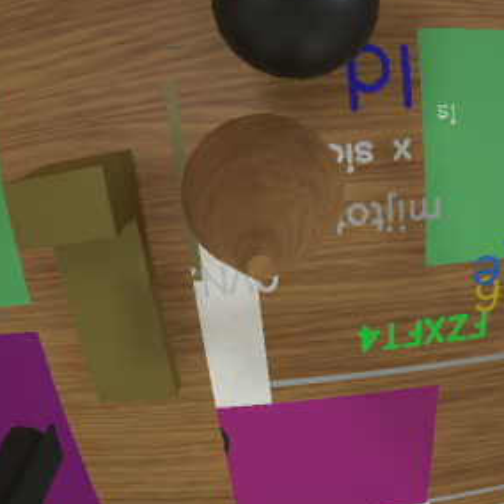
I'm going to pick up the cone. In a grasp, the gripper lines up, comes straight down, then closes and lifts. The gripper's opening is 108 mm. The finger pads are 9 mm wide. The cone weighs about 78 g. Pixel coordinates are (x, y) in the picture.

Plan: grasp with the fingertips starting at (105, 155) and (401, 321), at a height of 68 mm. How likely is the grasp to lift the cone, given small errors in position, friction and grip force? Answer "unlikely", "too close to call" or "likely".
likely
